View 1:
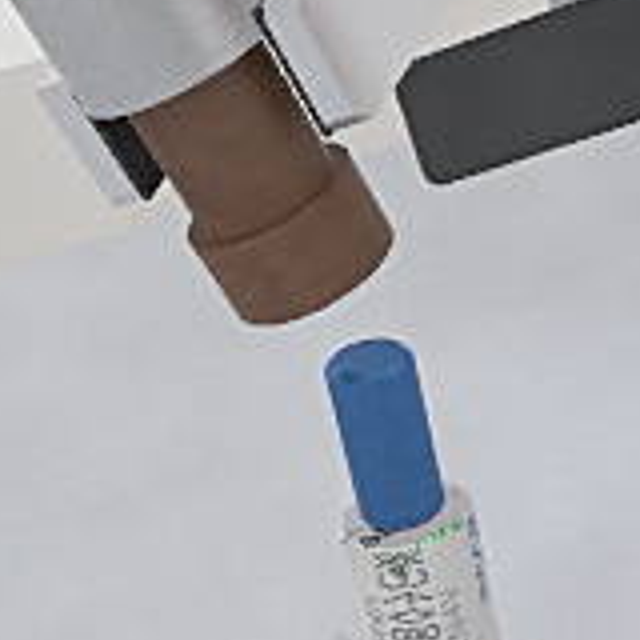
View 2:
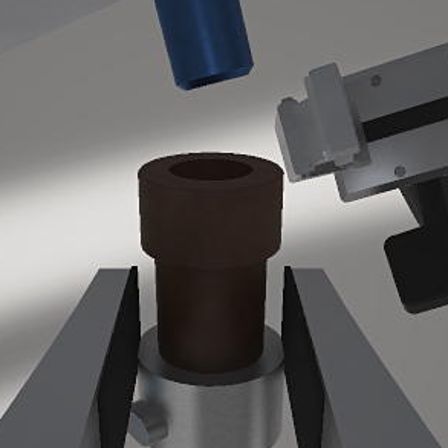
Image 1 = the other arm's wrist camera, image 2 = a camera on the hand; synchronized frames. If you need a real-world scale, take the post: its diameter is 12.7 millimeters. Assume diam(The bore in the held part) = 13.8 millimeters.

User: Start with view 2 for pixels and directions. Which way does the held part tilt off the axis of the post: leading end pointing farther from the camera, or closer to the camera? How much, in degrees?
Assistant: 9° closer
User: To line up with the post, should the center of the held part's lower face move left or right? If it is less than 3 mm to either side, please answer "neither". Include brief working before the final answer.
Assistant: Leading end at (210, 169), post at (216, 82)
Gap along the axis ≈ 13.0 mm
Pushed straight on, it lands at (191, 89)
Its miss has a component of 26.4 px left
Scale that way ≈ 6.3 px/mm
Offset = 26.4 / 6.3 = 4.2 mm
So: Right
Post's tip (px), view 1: (367, 354)
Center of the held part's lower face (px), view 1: (316, 272)
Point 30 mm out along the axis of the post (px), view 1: (318, 148)
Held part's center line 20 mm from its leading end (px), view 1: (238, 147)
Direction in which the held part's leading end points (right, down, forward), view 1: [0.38, 0.73, 0.57]
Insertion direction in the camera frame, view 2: [-0.25, -0.94, -0.25]
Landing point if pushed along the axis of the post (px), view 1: (337, 357)
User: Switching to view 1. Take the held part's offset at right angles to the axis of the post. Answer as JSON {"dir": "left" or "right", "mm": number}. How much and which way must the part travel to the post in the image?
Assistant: {"dir": "right", "mm": 4.1}
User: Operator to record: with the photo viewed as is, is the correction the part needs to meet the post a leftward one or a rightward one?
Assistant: Rightward
